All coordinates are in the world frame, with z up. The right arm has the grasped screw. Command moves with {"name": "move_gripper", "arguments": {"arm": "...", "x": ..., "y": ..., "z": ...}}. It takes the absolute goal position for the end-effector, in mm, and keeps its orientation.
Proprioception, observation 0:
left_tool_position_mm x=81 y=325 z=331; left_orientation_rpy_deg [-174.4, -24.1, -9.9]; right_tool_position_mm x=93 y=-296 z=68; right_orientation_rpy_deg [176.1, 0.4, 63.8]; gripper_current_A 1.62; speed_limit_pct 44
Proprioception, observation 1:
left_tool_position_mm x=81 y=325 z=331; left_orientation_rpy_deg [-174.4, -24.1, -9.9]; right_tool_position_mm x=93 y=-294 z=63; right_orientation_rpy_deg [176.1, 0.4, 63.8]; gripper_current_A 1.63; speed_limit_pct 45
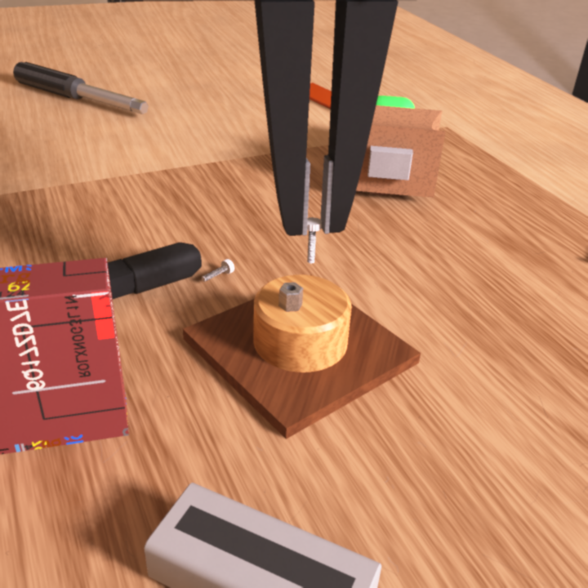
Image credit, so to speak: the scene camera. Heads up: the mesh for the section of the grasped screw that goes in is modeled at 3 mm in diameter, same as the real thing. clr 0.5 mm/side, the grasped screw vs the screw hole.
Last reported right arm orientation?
[176.1, 0.4, 63.8]

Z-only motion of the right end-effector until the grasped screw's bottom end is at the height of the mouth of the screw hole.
{"name": "move_gripper", "arguments": {"arm": "right", "x": 93, "y": -294, "z": 51}}
